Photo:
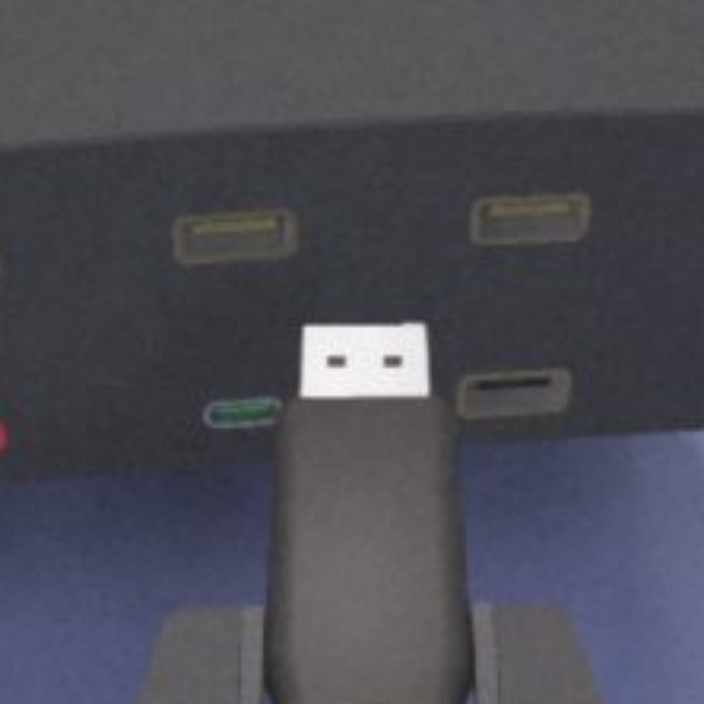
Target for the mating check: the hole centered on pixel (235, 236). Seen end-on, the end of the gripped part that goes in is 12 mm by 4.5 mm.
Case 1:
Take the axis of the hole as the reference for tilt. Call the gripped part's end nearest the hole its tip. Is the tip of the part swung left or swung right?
It's swung right.

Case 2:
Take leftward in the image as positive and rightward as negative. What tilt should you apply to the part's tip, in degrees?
7°

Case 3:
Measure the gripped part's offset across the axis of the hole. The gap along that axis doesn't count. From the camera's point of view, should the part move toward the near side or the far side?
Toward the far side.

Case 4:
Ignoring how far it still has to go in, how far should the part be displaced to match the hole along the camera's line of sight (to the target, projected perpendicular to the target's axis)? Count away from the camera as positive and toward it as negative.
+8.2 mm

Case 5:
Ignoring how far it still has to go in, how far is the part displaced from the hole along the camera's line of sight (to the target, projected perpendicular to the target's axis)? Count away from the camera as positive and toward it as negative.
-8.2 mm

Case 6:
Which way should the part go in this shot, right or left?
It should go left.
